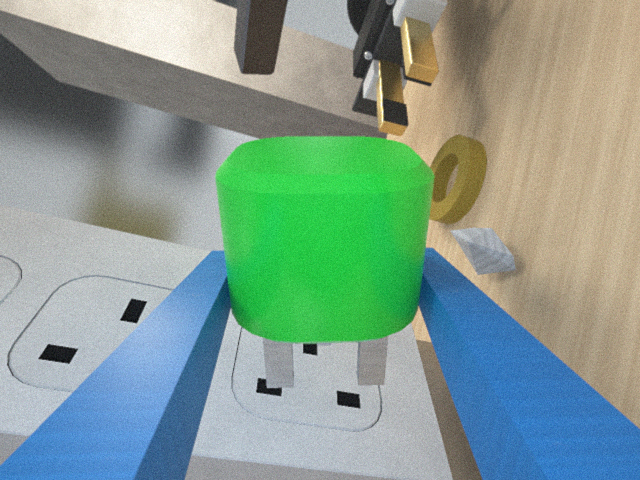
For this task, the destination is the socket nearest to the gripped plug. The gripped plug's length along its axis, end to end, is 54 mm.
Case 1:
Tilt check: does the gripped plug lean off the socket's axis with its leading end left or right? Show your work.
Leading end at x=324, y=355
50 mm back along its center line: x=324, y=172
If it were straight, that would be at x=400, y=199
The difference has a component of 81.5 px left
At about 4.85 px/mm, that's 81.5 / 4.85 = 16.8 mm
Its tail end leans asin(16.8 / 50) = 20° that way, so its leading end points right
Final answer: Right

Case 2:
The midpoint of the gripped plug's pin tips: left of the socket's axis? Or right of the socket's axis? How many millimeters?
2.6 mm right

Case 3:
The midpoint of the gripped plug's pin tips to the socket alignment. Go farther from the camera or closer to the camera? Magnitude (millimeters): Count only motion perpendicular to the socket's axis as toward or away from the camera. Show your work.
Leading end at x=324, y=355, socket at x=310, y=363
Gap along the axis ≈ 9.1 mm
Pushed straight in, it lands at x=314, y=375
Its miss has a component of 8.3 px closer to the camera
Scale that way ≈ 2.85 px/mm
Offset = 8.3 / 2.85 = 2.9 mm
Final answer: 2.9 mm farther

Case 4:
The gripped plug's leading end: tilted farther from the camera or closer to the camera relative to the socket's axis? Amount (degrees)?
4 degrees closer
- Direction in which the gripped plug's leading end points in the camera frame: [0.00, 0.90, 0.43]
